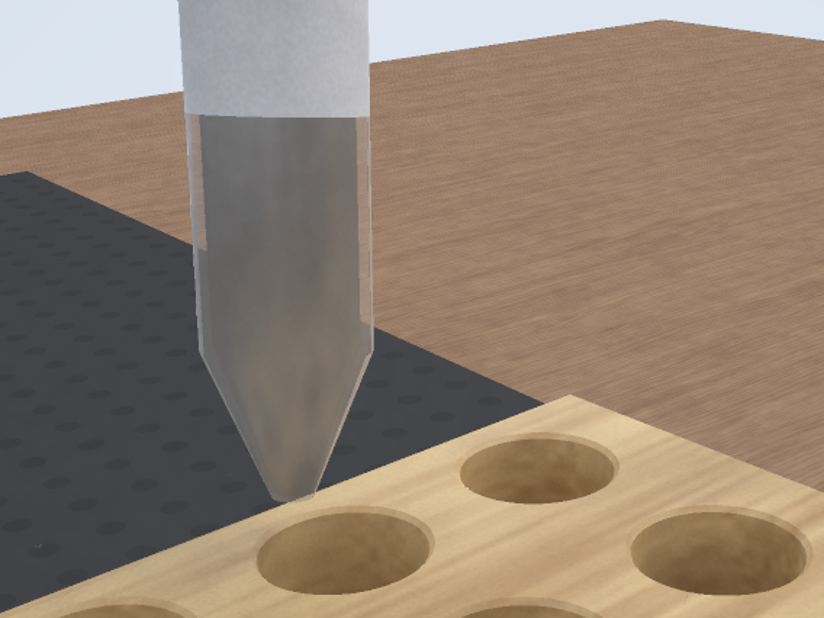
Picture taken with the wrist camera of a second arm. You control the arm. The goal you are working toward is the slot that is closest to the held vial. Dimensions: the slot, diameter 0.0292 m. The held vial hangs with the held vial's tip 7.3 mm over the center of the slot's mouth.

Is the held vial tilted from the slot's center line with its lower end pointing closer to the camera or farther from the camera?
closer
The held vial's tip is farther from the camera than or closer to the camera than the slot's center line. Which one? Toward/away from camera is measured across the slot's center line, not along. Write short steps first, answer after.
Lower end at (292, 496), slot at (343, 547)
Gap along the axis ≈ 7.3 mm
Pushed straight in, it lands at (297, 534)
Its miss has a component of 18.4 px farther from the camera
Scale that way ≈ 2.77 px/mm
Offset = 18.4 / 2.77 = 6.6 mm
Answer: farther
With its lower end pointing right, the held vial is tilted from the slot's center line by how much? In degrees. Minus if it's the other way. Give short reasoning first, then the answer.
Lower end at (292, 496)
50 mm back along its center line: (281, 193)
If it were straight, that would be at (257, 202)
The difference has a component of 24.5 px right
At about 6.56 px/mm, that's 24.5 / 6.56 = 3.7 mm
Its tail end leans asin(3.7 / 50) = 4° that way, so its lower end points left
Answer: -4
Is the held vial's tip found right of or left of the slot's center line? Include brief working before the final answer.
Lower end at (292, 496), slot at (343, 547)
Gap along the axis ≈ 7.3 mm
Pushed straight in, it lands at (297, 534)
Its miss has a component of 43.9 px left
Scale that way ≈ 5.94 px/mm
Offset = 43.9 / 5.94 = 7.4 mm
Answer: left
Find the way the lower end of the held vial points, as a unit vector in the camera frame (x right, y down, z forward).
[-0.02, 0.95, 0.32]
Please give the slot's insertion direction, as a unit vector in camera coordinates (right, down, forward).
[0.02, 0.88, 0.47]
